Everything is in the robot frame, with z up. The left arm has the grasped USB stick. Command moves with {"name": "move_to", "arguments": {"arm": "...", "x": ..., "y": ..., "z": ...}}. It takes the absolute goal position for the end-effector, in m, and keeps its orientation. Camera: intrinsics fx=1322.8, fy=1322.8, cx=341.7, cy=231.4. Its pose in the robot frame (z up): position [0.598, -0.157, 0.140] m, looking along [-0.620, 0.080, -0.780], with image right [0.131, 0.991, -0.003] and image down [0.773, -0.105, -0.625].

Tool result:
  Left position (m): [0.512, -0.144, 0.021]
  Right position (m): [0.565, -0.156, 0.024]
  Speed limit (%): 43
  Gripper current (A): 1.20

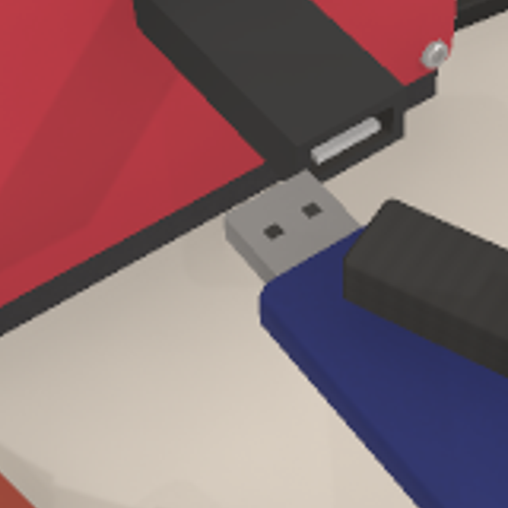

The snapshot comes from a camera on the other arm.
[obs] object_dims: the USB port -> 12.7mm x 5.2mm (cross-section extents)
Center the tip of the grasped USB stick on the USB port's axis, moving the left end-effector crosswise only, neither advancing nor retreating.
{"name": "move_to", "arguments": {"arm": "left", "x": 0.505, "y": -0.131, "z": 0.020}}

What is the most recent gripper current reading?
1.20 A
